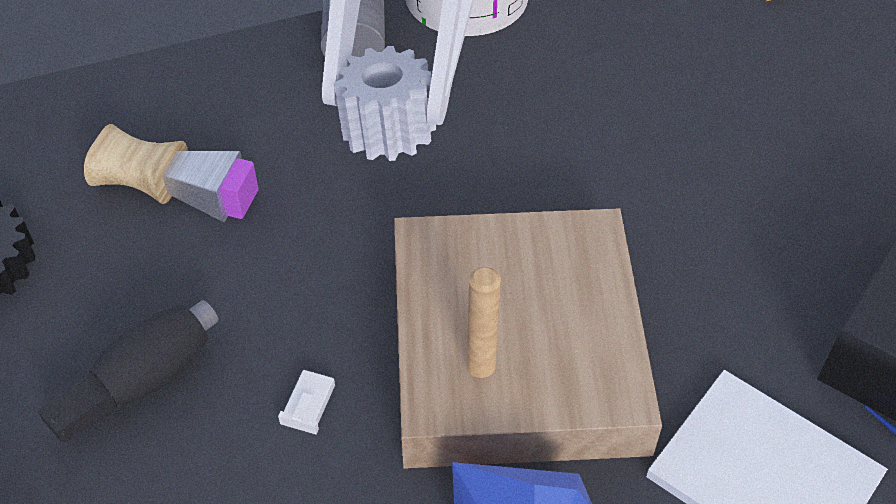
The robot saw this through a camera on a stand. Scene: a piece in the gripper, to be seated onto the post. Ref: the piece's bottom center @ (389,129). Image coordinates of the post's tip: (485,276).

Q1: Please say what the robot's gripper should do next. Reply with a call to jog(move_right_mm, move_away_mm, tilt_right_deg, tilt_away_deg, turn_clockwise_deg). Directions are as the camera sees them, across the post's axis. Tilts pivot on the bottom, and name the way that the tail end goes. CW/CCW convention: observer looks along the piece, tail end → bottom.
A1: jog(26.5, -34.6, 3, -6, 0)
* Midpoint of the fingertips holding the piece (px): (383,113)
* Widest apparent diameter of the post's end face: 23 px
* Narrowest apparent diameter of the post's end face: 18 px
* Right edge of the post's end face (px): (496,276)
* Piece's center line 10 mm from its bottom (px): (385,101)
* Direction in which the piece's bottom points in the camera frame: [0.06, 0.69, 0.72]
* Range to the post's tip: 32.0 cm
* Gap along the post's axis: 24 mm
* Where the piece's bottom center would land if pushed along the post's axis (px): (392,184)
